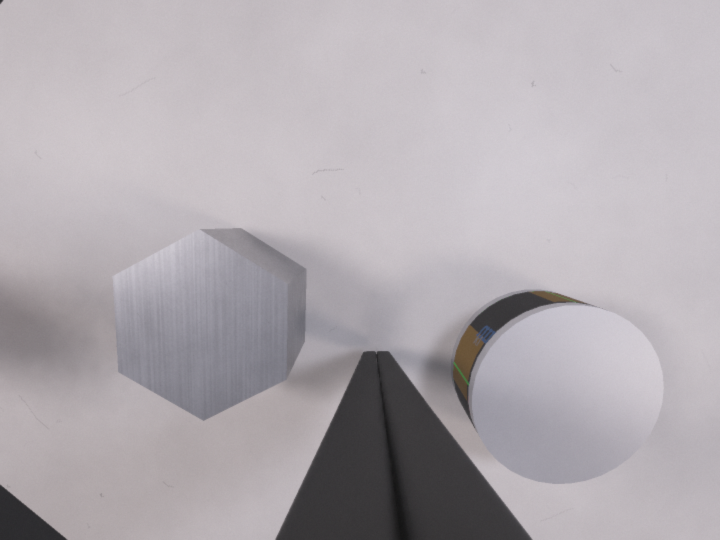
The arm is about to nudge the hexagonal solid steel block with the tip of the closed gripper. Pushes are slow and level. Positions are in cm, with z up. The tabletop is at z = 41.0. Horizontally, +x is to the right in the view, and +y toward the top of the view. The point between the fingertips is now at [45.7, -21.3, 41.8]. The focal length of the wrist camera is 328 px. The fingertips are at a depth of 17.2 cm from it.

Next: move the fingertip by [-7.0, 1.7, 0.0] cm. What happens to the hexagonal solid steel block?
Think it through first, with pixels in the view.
The push goes from [376, 355] to [241, 324].
In the view, it goes mostly left.
The center of mass is at [224, 314]. Projected to the push's height, it's at [235, 306].
The push's line passes below the center of mass.
Pushing left, below the center of mass, turns it clockwise.
Answer: It slides, and turns clockwise by about 20° (seen from above).
